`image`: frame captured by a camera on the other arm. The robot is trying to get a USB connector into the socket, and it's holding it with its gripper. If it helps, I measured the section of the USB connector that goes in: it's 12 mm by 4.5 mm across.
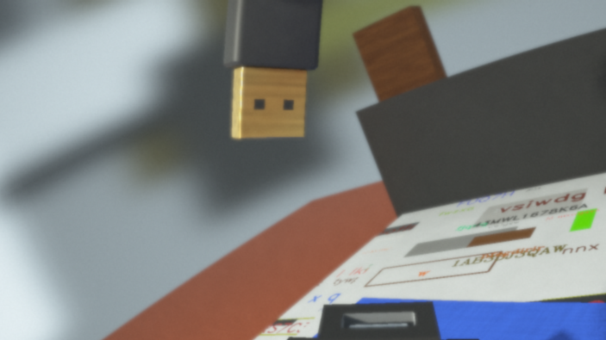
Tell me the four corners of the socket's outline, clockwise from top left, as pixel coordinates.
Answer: [342, 313], [413, 311], [415, 325], [340, 327]
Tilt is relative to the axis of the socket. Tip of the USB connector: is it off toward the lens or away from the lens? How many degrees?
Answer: Toward the lens, 5°
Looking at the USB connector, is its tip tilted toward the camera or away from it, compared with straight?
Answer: toward
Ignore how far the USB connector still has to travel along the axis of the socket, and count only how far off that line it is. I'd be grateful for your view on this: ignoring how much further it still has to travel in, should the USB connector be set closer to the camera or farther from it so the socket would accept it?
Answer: closer
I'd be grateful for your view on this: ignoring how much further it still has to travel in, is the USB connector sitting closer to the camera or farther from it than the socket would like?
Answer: farther
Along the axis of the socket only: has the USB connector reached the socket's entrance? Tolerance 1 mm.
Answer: no
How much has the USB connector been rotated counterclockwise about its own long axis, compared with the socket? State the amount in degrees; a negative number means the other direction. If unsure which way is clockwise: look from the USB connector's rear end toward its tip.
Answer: +35
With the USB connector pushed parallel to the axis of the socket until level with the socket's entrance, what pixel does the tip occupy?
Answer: [282, 291]
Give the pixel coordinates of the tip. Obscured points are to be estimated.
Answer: [268, 137]
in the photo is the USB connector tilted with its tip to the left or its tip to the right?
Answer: left
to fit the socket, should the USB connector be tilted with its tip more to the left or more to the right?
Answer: right
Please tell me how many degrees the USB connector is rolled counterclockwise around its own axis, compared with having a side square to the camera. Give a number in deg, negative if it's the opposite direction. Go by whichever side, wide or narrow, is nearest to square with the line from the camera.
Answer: +22
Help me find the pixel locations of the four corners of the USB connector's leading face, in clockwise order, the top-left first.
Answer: [231, 138], [294, 136], [304, 138], [239, 139]
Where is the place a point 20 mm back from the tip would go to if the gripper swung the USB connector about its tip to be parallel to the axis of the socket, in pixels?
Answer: [263, 21]
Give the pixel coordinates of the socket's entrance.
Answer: [378, 319]
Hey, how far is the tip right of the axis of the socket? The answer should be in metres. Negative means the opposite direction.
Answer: -0.017
